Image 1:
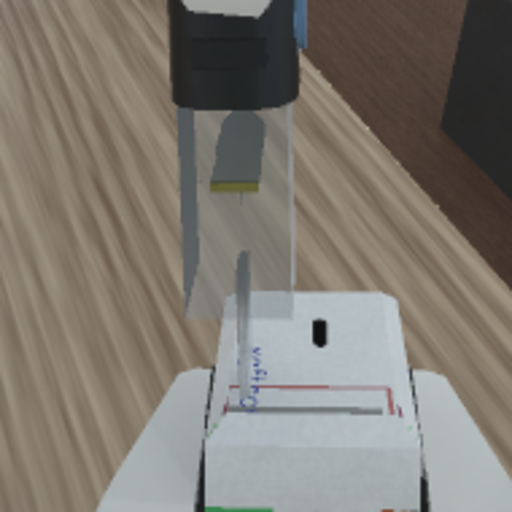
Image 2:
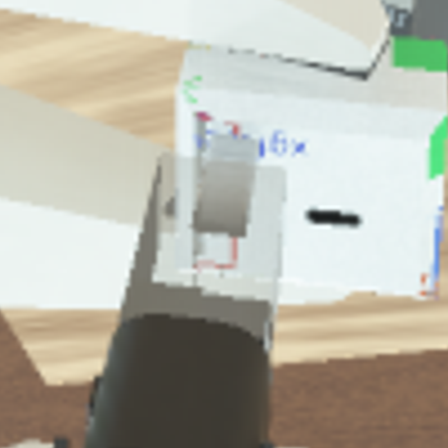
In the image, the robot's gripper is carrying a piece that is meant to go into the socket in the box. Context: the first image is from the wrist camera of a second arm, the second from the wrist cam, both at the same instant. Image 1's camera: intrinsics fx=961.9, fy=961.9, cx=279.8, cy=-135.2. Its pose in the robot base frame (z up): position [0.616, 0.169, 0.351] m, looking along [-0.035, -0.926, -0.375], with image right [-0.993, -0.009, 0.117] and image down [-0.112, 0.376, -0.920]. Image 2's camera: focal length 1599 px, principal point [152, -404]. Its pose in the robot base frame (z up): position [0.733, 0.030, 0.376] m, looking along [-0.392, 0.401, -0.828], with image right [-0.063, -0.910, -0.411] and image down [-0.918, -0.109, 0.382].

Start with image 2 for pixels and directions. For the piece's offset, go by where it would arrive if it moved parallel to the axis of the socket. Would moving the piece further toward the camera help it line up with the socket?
No
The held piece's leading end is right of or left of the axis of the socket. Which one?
Left
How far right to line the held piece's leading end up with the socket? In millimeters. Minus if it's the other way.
11.7
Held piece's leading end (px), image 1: [246, 384]
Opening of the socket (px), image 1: [320, 332]
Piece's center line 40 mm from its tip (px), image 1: [236, 60]
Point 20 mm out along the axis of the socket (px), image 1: [319, 186]
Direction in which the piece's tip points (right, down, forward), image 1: [0.03, 0.99, 0.12]
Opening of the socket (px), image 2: [333, 218]
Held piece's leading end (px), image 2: [235, 140]
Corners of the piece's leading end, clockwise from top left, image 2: [210, 132], [260, 138], [259, 148], [209, 142]
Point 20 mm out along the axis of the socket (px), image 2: [322, 349]
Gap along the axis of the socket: 0.4 mm
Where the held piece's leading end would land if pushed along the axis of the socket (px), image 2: [235, 138]
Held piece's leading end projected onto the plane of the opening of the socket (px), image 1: [246, 387]
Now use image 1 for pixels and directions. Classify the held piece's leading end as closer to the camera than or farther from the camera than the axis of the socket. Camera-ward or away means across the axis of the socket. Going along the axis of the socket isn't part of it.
Closer
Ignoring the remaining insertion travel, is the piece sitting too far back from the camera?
No.
